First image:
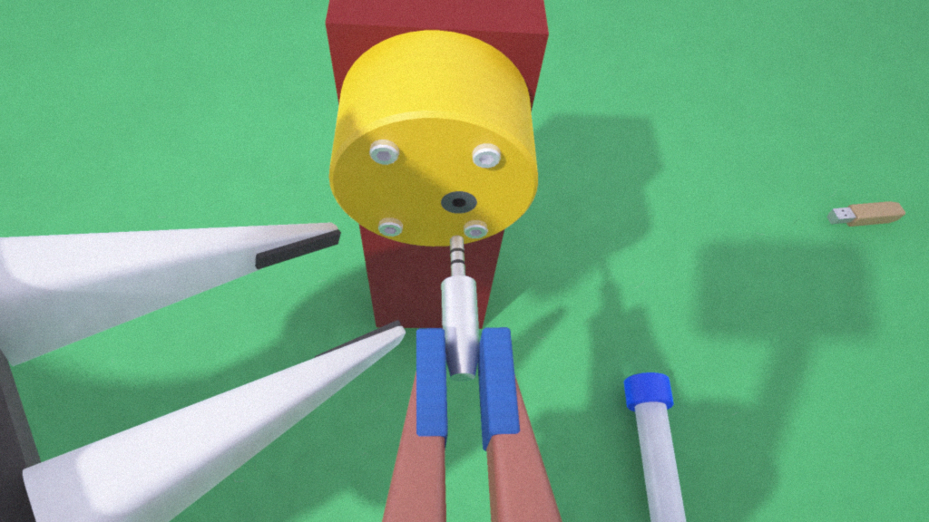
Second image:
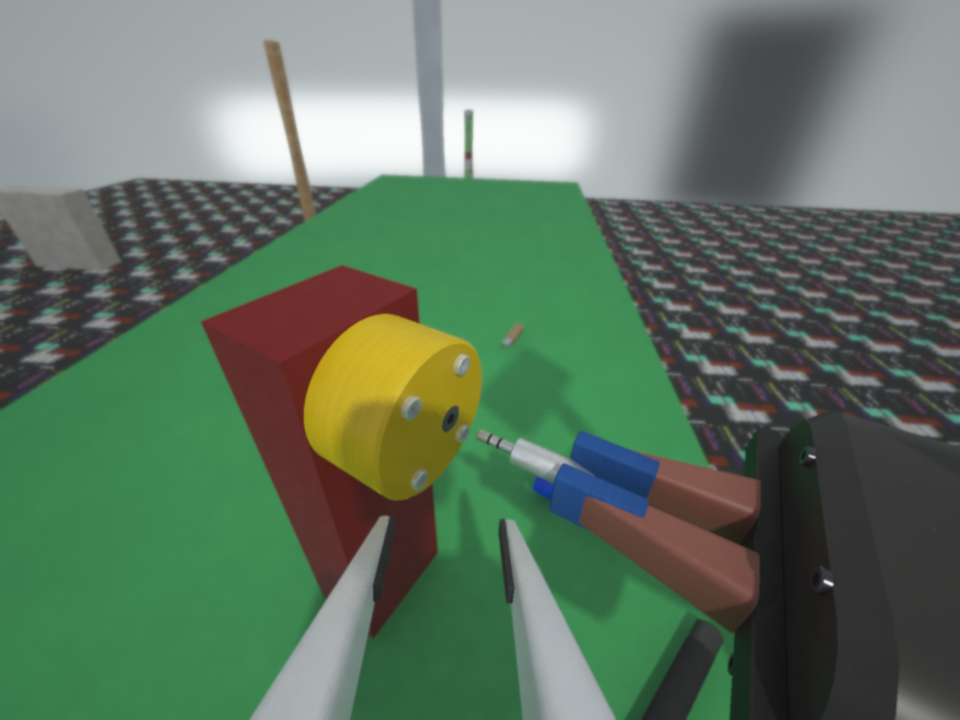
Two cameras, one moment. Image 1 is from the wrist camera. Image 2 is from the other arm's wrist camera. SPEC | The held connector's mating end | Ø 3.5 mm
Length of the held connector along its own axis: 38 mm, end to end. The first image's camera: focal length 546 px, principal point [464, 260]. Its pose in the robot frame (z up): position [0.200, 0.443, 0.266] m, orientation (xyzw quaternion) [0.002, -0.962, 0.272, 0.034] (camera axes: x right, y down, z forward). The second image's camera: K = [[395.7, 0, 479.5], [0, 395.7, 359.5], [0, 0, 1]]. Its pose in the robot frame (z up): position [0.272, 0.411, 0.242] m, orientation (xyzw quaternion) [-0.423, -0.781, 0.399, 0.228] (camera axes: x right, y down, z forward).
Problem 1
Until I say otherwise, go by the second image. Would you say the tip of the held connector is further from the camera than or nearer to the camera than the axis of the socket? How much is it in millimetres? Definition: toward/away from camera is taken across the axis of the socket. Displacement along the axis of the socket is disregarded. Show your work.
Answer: The second image: leading end at [478, 434], socket at [450, 418]
The first image: leading end at [456, 237], socket at [458, 202]
Let g be the gap along the axis, d the offset away from the second image's camera, and s the offset downward in the second image
s ≈ 0.7 mm
In the second image it looks 10.3 mm out along the axis: 0.9 g + 0.44 d = 10.3
In the first image it looks -0.7 mm across the axis (right is positive): 0.59 d - 0.81 s = -0.7
Solving: g = 11.6 mm, d = -0.2 mm
Final answer: 0.2 mm nearer
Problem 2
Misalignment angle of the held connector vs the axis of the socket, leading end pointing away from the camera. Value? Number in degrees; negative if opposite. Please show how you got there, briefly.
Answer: If it were straight, the held connector would be seen about 68° from end-on
It's seen about 69° from end-on
Its tail end leans 69 - 68 = 1° further from the camera, so its leading end points nearer to the camera
Final answer: -1
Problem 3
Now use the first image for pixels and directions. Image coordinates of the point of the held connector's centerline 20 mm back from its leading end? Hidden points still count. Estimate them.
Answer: [459, 305]
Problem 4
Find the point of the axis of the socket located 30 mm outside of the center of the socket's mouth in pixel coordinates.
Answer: [460, 299]
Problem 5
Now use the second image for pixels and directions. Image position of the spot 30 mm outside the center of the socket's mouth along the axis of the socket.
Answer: [529, 456]
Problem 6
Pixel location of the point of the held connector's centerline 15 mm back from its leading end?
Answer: [519, 452]
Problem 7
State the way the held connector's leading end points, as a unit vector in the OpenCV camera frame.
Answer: [-0.86, -0.30, 0.41]
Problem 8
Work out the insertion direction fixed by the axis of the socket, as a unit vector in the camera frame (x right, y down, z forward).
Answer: [-0.84, -0.32, 0.43]
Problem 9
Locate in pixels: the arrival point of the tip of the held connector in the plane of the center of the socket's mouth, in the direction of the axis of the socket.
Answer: [449, 420]
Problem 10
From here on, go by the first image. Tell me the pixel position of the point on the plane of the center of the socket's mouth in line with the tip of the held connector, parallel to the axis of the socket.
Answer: [456, 202]
